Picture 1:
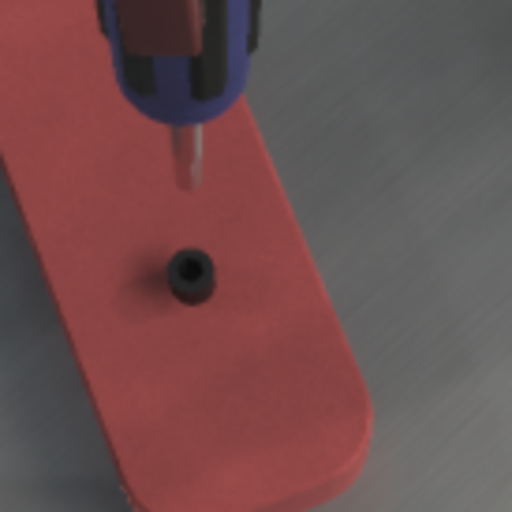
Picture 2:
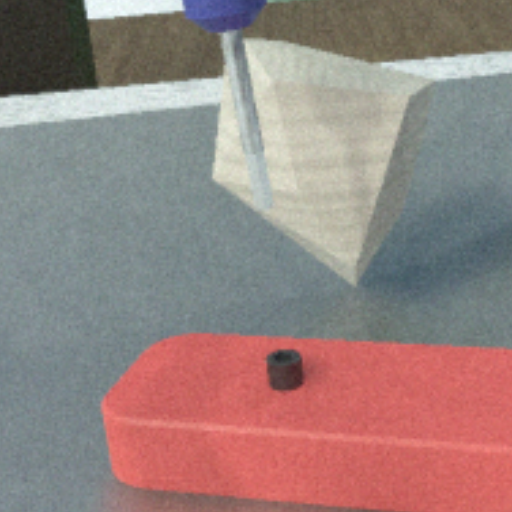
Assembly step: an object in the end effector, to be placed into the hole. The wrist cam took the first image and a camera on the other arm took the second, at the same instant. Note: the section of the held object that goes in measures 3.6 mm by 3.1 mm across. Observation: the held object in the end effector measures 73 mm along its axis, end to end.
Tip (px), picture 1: (187, 179)
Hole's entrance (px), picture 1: (190, 270)
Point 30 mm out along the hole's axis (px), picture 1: (176, 180)
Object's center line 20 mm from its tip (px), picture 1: (184, 115)
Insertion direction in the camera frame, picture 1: [-0.03, 0.24, 0.97]
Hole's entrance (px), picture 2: (283, 357)
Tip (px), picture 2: (264, 207)
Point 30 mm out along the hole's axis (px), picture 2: (267, 200)
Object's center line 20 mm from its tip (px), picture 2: (242, 93)
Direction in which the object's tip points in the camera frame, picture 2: [0.17, 0.92, 0.36]
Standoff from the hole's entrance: 2.93 cm
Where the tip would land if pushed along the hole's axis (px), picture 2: (280, 360)
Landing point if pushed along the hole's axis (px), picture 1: (200, 267)
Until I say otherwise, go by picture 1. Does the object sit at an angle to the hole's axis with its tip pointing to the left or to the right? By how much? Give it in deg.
2° left
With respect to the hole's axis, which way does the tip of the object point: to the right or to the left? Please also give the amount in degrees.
2° left
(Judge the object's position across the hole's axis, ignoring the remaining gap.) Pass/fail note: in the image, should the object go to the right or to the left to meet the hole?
To the left
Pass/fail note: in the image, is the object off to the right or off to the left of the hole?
Off to the right
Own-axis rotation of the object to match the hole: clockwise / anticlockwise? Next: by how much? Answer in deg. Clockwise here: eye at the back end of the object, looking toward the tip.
Can't tell exactly from this view: probably between 16° clockwise and 19° anticlockwise. I'd look again from closer, or from another side.
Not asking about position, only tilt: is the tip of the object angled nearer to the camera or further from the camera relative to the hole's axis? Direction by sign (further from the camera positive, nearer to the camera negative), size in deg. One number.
4
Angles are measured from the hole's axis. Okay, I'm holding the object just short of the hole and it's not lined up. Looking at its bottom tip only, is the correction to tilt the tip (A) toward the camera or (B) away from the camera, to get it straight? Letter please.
A
